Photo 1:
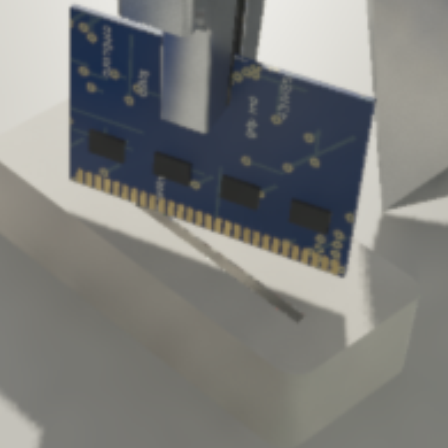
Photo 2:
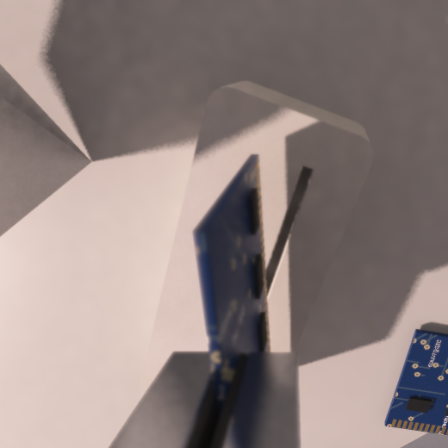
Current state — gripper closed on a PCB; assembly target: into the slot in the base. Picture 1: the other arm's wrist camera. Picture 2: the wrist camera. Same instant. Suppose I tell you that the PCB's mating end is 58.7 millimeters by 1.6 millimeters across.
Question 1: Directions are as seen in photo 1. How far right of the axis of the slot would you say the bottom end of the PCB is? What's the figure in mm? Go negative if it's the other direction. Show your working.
Leading end at [203, 226], slot at [189, 237]
Gap along the axis ≈ 3.4 mm
Pushed straight in, it lands at [202, 239]
Its miss has a component of 13.0 px right
Scale that way ≈ 5.16 px/mm
Offset = 13.0 / 5.16 = 2.5 mm
So: 2.5
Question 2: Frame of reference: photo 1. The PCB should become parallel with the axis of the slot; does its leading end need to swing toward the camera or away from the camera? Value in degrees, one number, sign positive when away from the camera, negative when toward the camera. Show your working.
Leading end at [203, 226]
20 mm back along its center line: [209, 144]
If it were straight, that would be at [210, 144]
The difference has a component of 0.5 px toward the camera
At about 3.39 px/mm, that's 0.5 / 3.39 = 0.1 mm
Its back end leans asin(0.1 / 20) = 0° that way
So: 0
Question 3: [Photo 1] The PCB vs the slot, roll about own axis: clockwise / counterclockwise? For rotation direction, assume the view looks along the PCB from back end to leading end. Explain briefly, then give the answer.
Across its leading end, its midline runs from [74, 179] to [340, 275]
Matched to the slot, that would run from [104, 155] to [312, 303]
So it's rolled about 20° counterclockwise
So: Counterclockwise
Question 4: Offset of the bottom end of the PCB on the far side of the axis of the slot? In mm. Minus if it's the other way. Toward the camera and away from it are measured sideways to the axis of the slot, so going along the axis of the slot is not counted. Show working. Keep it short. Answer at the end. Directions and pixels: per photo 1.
Photo 1: leading end at [203, 226], slot at [189, 237]
Photo 2: leading end at [262, 277], slot at [268, 279]
Let g be the gap along the axis, d the offset away from photo 1's camera, and s the offset to the right in photo 1
s ≈ 2.5 mm
In photo 1 it looks 2.4 mm out along the axis: 0.75 g + 0.66 d = 2.4
In photo 2 it looks -1.5 mm across the axis (right is positive): -0.78 d - 0.63 s = -1.5
Solving: g = 3.3 mm, d = -0.1 mm
So: -0.1
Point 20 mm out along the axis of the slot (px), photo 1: [195, 157]
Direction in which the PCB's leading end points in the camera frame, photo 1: [0.01, 0.70, 0.72]
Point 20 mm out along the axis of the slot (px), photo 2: [255, 328]
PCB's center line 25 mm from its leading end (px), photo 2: [243, 345]
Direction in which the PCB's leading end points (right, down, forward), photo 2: [-0.01, -0.40, 0.92]
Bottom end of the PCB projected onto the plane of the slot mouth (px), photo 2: [265, 270]
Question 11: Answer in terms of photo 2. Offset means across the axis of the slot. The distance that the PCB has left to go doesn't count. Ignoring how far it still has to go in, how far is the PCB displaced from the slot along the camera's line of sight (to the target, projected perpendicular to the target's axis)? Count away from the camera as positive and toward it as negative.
-2.0 mm
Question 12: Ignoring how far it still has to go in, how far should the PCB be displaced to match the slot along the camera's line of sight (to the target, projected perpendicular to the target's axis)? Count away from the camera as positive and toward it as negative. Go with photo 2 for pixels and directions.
+2.0 mm
